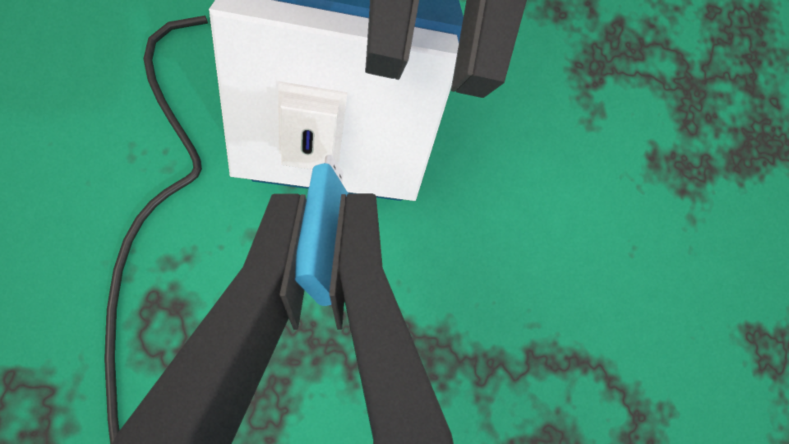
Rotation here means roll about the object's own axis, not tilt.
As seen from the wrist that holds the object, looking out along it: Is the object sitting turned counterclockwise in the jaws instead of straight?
yes
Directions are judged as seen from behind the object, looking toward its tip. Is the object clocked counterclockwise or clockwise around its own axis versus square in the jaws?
counterclockwise
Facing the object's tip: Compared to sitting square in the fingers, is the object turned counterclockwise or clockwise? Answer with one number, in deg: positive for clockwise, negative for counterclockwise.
20
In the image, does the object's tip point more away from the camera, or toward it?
away
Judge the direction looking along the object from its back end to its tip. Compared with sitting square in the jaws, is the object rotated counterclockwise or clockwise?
counterclockwise
